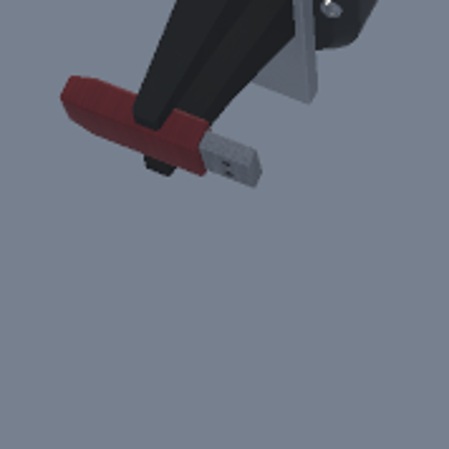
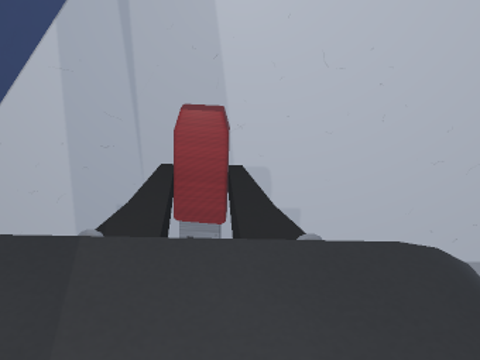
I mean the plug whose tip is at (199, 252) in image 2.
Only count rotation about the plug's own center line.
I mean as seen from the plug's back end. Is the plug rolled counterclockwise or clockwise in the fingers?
Clockwise
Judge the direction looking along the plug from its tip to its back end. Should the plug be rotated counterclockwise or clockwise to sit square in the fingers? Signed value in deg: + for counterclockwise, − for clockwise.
-6.8
